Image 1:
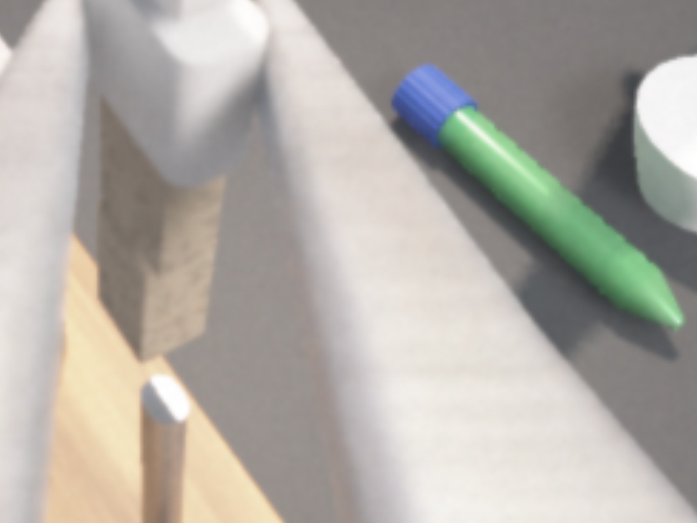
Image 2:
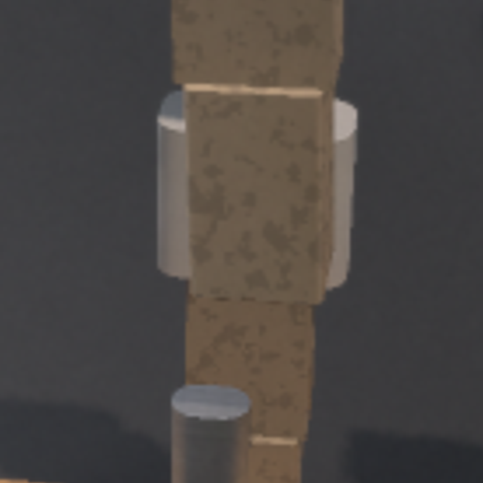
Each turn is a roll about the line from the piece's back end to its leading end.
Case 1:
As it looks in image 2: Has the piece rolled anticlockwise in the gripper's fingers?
yes
